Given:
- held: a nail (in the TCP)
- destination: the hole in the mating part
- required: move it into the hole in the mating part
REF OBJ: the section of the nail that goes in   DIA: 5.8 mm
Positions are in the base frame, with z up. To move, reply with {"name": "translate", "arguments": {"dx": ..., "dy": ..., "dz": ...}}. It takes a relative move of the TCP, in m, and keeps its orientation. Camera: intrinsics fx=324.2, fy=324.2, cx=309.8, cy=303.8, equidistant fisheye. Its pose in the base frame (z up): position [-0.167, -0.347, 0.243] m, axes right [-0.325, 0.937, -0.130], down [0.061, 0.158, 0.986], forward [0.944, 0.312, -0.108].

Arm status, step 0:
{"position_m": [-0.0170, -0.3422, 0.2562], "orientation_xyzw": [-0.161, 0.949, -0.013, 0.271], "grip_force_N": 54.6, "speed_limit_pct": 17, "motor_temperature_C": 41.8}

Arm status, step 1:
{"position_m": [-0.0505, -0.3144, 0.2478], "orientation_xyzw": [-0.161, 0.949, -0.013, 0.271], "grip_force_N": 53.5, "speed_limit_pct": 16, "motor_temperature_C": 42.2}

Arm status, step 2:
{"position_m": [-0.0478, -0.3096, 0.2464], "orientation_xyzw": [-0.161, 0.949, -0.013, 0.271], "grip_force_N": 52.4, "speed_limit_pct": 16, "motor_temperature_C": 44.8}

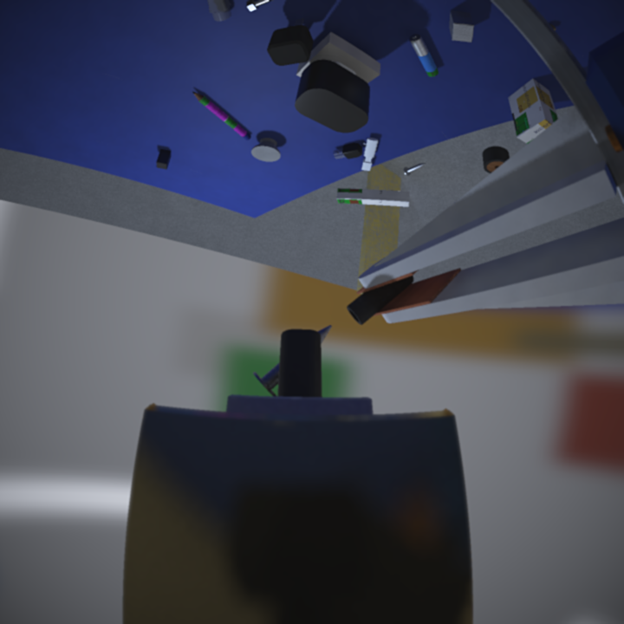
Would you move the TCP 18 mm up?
{"name": "translate", "arguments": {"dx": 0.0000, "dy": 0.0000, "dz": 0.0180}}
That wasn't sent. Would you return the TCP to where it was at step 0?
{"name": "translate", "arguments": {"dx": 0.0308, "dy": -0.0326, "dz": 0.0098}}
